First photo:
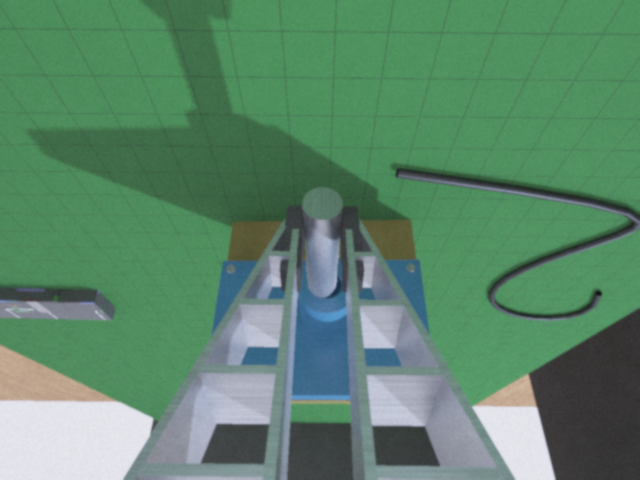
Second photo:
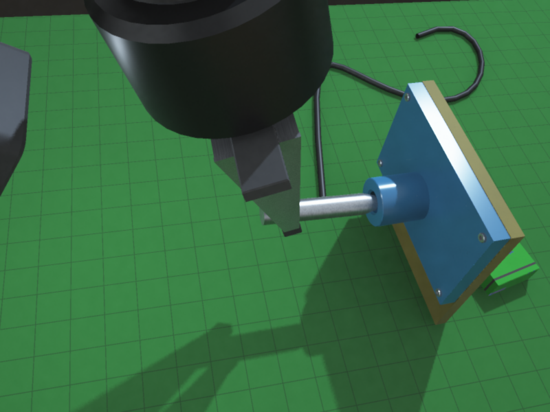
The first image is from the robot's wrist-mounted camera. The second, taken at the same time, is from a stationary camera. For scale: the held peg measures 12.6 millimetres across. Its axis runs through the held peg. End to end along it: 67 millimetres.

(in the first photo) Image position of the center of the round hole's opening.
[327, 283]
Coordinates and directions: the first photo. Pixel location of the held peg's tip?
[321, 289]
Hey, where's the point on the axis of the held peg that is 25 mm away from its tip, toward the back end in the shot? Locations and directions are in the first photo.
[321, 264]
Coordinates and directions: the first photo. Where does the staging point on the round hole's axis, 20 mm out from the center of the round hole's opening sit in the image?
[326, 262]
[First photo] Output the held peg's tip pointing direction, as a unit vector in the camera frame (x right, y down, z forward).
[0.00, 0.51, 0.86]
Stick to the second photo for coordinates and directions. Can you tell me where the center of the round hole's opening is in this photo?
[372, 202]
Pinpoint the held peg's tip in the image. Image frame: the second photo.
[374, 202]
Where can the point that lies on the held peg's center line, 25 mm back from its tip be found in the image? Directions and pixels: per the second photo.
[333, 206]
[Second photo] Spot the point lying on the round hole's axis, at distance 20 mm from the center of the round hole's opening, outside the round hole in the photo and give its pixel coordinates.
[340, 207]
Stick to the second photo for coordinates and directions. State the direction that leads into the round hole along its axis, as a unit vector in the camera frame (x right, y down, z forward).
[0.97, -0.14, 0.22]
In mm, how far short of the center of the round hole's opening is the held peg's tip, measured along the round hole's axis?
0.3 mm
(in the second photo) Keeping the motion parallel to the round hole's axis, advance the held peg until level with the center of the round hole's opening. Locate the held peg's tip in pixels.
[375, 202]
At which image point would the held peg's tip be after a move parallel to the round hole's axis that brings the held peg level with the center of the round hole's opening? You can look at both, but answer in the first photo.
[321, 289]
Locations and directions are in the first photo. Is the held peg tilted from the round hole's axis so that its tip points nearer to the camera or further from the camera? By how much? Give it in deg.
further, 2°
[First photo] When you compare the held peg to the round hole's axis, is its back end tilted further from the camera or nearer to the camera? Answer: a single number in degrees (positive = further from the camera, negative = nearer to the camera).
-2
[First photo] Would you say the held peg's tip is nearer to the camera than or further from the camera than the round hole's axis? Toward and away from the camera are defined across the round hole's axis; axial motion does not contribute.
nearer
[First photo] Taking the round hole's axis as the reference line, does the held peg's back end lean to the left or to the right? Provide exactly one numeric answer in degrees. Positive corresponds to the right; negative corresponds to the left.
+2
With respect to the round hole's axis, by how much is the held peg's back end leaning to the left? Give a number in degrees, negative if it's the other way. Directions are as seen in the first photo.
-2
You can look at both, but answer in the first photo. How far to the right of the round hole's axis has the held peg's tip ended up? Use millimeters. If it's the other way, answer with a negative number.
-2.7
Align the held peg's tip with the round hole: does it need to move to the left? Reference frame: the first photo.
no
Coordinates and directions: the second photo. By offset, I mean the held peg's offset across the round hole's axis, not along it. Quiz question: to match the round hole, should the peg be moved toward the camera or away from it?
Away from it
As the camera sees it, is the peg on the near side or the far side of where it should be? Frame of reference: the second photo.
the near side
